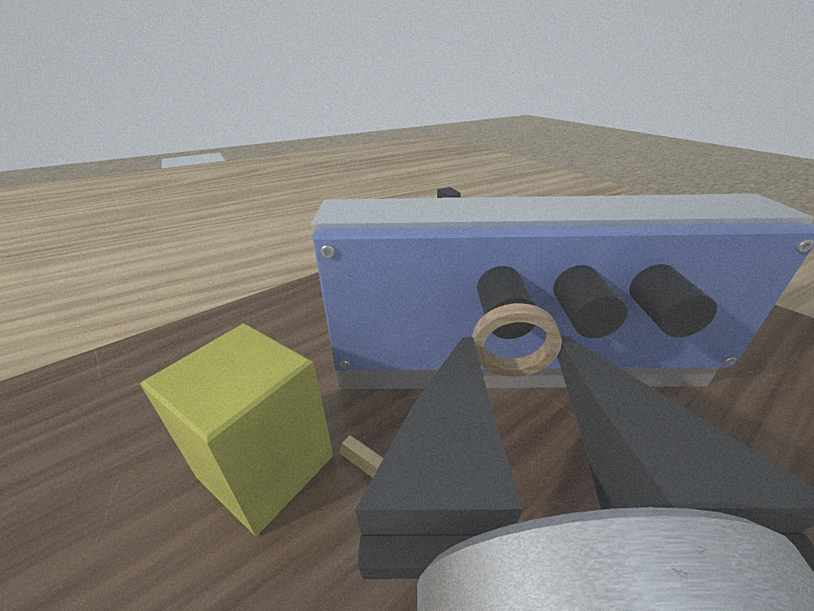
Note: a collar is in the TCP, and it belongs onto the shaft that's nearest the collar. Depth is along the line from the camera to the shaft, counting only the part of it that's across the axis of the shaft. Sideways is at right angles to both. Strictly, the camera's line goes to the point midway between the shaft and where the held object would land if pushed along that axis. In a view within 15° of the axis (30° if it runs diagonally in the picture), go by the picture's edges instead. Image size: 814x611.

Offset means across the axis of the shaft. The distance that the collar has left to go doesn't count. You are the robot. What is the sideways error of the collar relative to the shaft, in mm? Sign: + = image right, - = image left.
-1.6 mm
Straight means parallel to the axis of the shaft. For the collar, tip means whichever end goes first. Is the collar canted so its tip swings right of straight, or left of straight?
Right
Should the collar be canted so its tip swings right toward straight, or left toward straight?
Left
